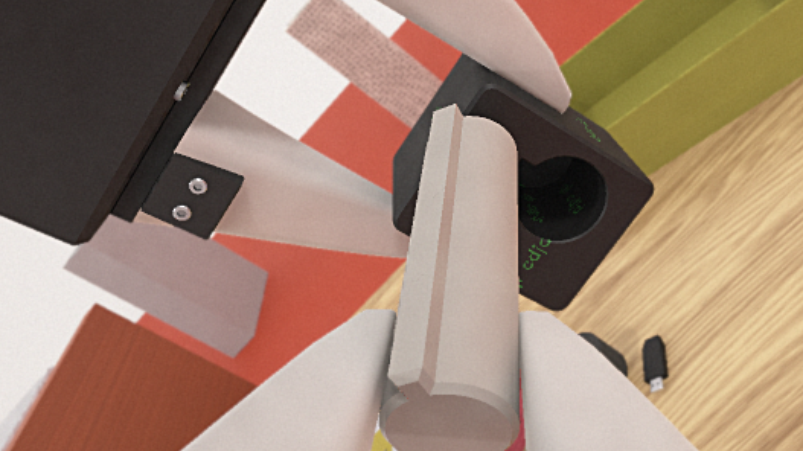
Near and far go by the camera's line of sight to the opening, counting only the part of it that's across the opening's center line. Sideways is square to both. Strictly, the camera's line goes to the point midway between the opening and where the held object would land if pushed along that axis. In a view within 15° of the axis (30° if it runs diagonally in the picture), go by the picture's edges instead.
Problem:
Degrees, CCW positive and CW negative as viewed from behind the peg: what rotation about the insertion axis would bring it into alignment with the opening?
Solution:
30.5°

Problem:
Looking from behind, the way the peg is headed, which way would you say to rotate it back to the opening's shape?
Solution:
Counterclockwise.

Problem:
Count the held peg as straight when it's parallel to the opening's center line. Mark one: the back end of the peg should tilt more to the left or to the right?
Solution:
right

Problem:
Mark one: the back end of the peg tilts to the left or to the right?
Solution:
left

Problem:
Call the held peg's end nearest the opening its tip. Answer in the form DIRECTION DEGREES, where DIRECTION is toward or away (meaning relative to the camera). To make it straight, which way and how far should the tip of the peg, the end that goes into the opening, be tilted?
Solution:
away 10.8

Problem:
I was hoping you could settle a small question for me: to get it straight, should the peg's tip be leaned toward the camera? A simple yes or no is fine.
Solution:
No

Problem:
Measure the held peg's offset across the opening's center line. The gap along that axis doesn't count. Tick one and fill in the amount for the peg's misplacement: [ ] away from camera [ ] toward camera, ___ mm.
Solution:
Toward camera, 25 mm

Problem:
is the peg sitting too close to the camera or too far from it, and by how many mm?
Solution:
too close to the camera, 25 mm

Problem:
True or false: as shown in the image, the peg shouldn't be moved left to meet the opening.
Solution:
True

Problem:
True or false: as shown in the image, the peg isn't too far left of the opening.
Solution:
False
